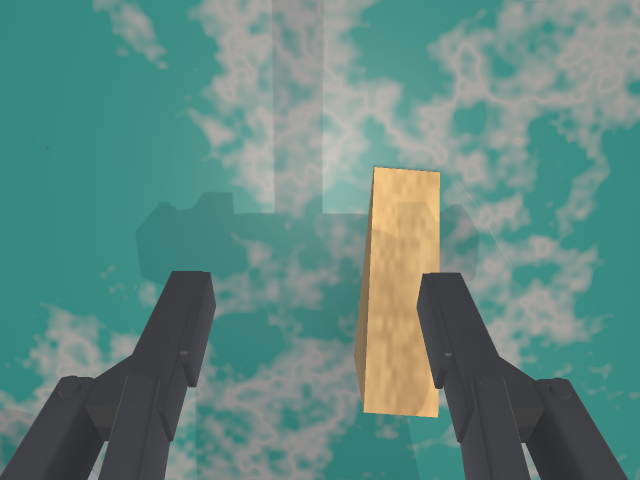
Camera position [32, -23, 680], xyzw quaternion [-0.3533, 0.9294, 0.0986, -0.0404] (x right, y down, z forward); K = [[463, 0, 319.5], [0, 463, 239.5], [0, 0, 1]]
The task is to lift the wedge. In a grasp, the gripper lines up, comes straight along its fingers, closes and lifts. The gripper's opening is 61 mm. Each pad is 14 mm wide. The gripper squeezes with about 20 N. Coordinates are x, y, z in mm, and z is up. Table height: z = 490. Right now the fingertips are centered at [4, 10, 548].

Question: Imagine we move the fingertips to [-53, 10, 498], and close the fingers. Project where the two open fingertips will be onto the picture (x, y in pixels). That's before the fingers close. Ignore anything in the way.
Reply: [345, 336] and [489, 337]

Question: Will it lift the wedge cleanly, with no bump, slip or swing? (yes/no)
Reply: yes

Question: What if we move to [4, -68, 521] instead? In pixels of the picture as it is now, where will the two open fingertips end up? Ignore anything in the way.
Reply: [380, 93] and [565, 95]

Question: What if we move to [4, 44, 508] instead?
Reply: [181, 319] and [335, 319]

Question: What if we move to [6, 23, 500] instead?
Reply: [215, 270] and [366, 271]

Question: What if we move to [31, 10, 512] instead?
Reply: [176, 209] and [343, 210]

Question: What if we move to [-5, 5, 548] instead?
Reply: [246, 296] and [451, 297]

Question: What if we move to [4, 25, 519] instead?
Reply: [205, 292] and [373, 293]

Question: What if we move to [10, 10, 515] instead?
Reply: [219, 248] and [386, 249]
